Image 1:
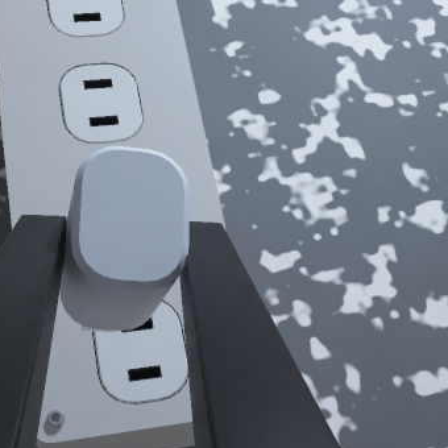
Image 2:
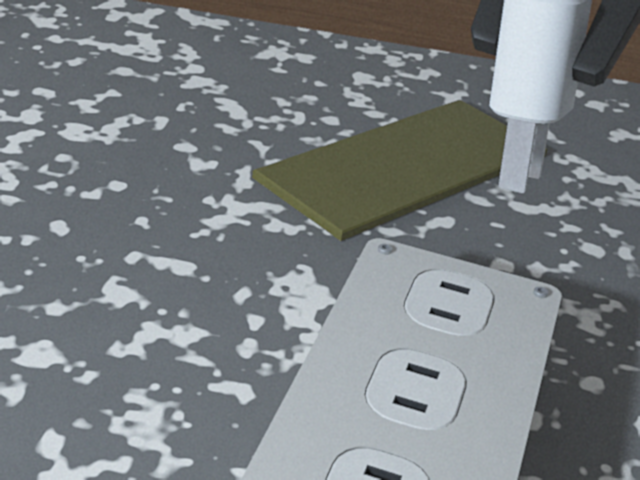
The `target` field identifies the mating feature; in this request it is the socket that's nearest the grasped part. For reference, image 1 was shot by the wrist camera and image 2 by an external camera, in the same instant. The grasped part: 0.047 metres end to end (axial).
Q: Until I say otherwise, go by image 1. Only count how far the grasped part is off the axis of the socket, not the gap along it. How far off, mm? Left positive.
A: 9.4 mm
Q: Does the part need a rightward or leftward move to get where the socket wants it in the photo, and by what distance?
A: Rightward, 9.4 mm
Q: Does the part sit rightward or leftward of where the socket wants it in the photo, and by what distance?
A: Leftward, 9.4 mm
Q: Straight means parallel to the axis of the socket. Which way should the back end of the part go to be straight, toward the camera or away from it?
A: Away from the camera, by 9°.
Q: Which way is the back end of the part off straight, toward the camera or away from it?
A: Toward the camera, by 9°.
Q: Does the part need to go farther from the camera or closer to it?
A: Farther from the camera, by 3.9 mm.
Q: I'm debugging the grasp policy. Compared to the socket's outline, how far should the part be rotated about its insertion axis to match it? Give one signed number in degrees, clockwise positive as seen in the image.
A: -10°
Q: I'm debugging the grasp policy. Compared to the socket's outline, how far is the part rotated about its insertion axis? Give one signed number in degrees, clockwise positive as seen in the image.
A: 10°
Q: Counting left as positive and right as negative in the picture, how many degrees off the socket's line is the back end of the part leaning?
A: -7°
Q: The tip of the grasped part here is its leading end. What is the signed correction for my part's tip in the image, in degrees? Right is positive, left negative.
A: 7°
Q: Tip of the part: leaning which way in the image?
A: Left
